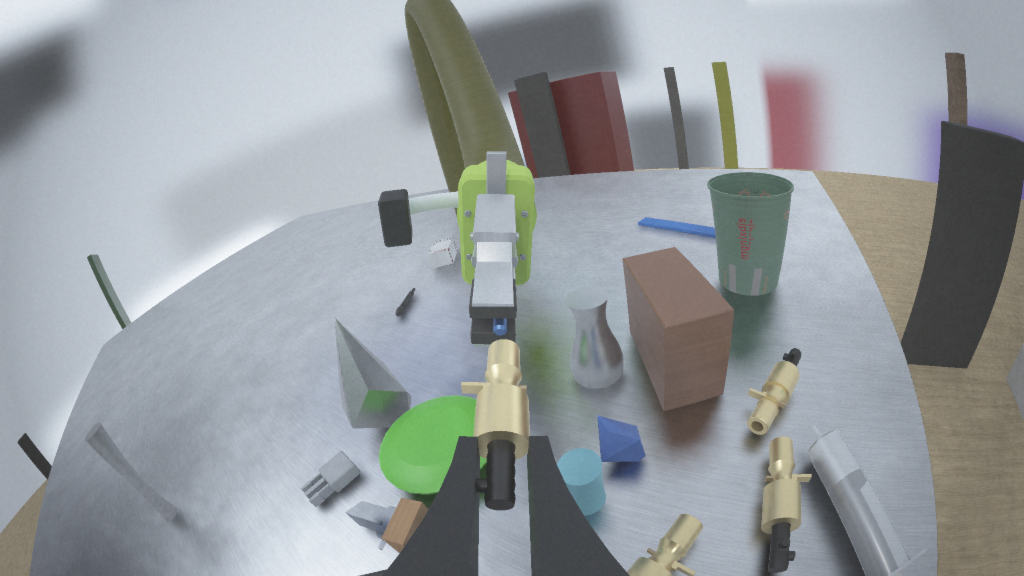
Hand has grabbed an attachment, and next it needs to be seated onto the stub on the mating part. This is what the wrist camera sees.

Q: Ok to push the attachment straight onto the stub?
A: No. Move the attachment 1.8 mm left and 12.1 mm farther from the camera. Then guide it straight on.
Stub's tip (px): (499, 332)
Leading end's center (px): (504, 350)
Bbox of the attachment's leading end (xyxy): [488, 338, 519, 361]
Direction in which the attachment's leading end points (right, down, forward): [0.00, -0.54, 0.84]
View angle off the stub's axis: 40 deg
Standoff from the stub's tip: 25.6 mm
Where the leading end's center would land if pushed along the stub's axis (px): (503, 311)
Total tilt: 2 deg
